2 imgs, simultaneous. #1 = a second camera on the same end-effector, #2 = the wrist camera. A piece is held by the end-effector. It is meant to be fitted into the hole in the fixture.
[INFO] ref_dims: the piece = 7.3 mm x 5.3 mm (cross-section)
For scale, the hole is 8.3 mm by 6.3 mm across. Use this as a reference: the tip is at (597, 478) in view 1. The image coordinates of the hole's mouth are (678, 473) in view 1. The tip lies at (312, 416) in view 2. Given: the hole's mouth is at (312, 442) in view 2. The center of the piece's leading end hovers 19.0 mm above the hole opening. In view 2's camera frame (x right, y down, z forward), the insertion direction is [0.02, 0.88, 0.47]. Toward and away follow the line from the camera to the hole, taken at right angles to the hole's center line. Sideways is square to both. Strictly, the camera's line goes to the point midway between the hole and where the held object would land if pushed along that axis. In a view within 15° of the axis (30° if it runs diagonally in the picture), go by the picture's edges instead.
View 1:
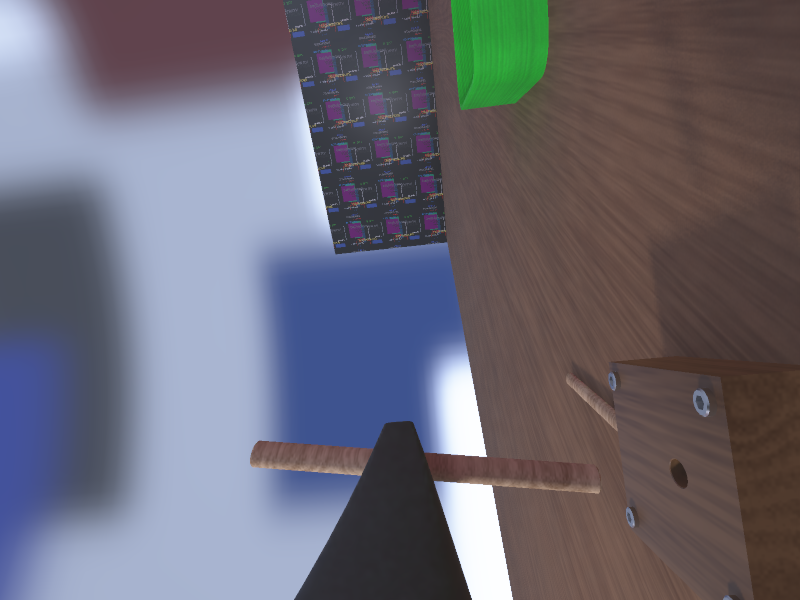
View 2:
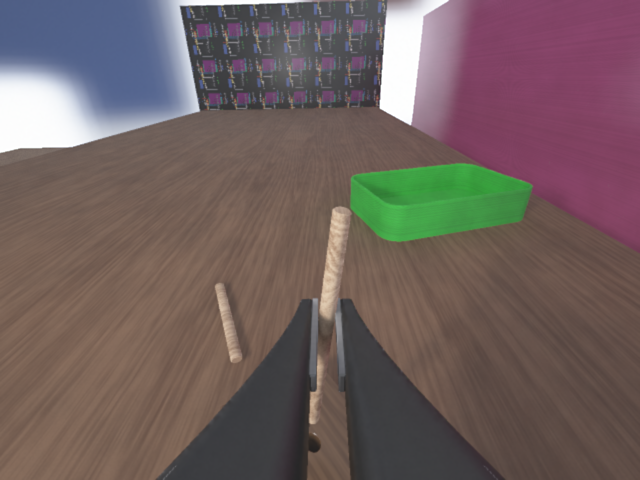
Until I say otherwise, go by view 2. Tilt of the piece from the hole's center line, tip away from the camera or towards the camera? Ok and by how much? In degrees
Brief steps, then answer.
Tip at (312, 416)
50 mm back along its center line: (327, 311)
If it were straight, that would be at (307, 318)
The difference has a component of 6.8 px away from the camera
At about 2.17 px/mm, that's 6.8 / 2.17 = 3.1 mm
Its rear end leans asin(3.1 / 50) = 4° that way, so its tip points towards the camera
Answer: Towards, 4°
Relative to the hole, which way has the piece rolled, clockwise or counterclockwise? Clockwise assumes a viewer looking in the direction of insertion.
Clockwise
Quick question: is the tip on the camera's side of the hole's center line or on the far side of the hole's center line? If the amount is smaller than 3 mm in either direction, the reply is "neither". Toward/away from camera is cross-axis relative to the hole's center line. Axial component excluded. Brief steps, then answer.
View 2: tip at (312, 416), hole at (312, 442)
View 1: tip at (597, 478), hole at (678, 473)
Let g be the gap along the axis, d the offset away from view 2's camera, and s the offset to the right in view 2
s ≈ 0.7 mm
In view 2 it looks 8.5 mm out along the axis: 0.48 g + 0.88 d = 8.5
In view 1 it looks 17.2 mm out along the axis: 0.92 g + 0.27 d - 0.28 s = 17.2
Solving: g = 19.1 mm, d = -0.8 mm
Answer: neither
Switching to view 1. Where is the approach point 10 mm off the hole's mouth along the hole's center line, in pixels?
(635, 476)
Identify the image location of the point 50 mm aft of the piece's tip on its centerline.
(390, 463)
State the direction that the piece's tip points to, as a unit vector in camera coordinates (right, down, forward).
[1.00, 0.05, -0.08]
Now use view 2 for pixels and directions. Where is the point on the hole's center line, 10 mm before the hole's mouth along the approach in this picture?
(311, 428)
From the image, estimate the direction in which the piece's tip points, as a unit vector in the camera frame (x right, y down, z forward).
[-0.11, 0.91, 0.40]
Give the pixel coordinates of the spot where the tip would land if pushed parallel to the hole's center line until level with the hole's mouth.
(314, 443)
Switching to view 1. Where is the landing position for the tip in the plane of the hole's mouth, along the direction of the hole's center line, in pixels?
(679, 473)
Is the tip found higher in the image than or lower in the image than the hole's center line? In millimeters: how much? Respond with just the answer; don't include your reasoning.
0.0 mm
